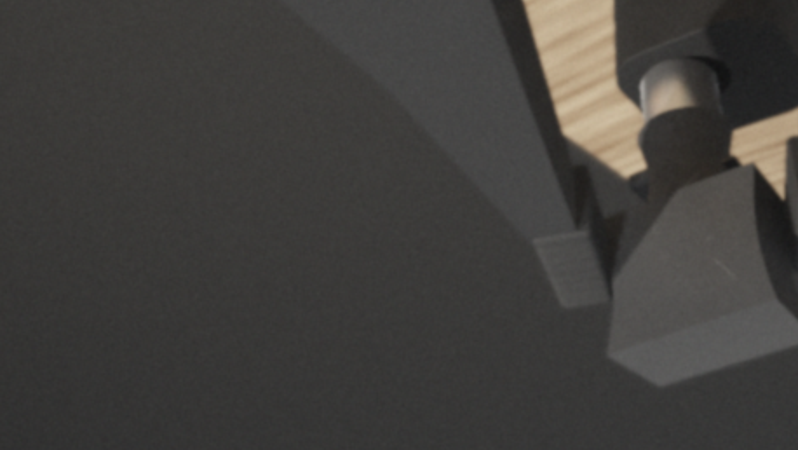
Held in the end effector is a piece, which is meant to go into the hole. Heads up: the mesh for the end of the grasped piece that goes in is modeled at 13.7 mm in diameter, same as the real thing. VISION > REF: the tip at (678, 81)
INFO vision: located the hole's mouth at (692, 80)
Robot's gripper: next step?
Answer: Tilt the piece's tail end 2° away from the camera, pivoting on its tip. Shift the piece 3 mm right and 1 mm away from the camera. Then push it straight in.
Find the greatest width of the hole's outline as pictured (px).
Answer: 78 px
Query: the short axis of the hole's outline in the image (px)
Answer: 48 px
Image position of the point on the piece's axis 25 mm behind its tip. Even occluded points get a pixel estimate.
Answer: (692, 194)
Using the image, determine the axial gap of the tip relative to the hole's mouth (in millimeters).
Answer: 0 mm
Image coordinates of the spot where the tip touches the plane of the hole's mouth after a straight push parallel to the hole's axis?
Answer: (678, 80)
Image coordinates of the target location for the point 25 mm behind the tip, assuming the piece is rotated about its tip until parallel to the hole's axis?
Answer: (688, 197)
